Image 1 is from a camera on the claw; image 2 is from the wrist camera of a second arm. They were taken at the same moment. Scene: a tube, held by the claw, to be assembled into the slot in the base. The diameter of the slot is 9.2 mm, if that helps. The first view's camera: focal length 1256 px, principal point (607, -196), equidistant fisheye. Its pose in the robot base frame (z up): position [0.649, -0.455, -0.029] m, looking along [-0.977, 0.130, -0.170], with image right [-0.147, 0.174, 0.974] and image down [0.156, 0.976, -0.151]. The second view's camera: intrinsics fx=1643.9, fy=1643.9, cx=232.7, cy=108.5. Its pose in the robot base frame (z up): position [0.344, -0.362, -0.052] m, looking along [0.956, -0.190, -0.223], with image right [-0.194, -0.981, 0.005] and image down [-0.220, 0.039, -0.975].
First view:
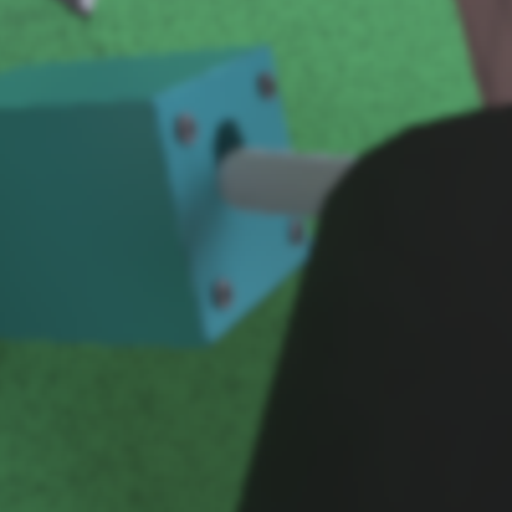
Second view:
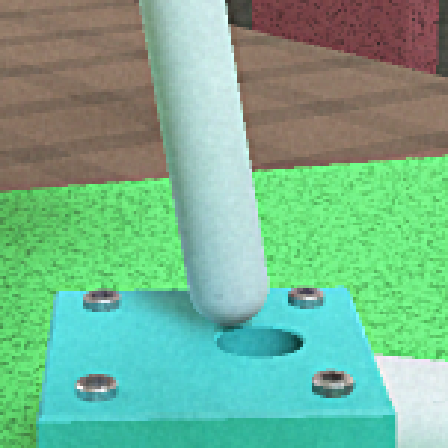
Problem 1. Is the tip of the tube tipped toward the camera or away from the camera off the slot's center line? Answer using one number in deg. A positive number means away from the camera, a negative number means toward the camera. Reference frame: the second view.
+4.7
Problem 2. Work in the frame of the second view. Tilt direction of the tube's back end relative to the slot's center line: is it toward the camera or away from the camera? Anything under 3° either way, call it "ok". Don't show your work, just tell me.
Toward
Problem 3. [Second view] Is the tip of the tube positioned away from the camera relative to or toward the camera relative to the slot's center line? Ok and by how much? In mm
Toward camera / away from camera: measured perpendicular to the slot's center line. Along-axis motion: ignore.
Away, 5 mm
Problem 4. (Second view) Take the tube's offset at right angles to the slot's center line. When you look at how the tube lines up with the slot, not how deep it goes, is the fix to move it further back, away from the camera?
No
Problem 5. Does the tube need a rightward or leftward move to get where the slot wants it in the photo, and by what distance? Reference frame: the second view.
Rightward, 3 mm
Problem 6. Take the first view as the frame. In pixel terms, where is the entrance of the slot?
(230, 151)
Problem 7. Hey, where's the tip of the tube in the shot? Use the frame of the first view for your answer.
(219, 177)
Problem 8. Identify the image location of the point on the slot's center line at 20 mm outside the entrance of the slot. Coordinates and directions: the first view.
(361, 143)
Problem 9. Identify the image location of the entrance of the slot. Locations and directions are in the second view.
(259, 340)
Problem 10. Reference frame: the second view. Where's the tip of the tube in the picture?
(234, 321)
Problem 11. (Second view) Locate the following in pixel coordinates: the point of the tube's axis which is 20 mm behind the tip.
(206, 148)
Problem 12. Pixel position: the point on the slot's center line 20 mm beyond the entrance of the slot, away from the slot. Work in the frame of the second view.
(260, 156)
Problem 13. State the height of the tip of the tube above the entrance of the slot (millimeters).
0 mm
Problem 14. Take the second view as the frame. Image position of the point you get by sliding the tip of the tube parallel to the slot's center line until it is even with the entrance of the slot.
(234, 324)
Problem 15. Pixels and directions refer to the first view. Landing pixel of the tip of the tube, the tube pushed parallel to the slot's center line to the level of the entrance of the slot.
(218, 177)
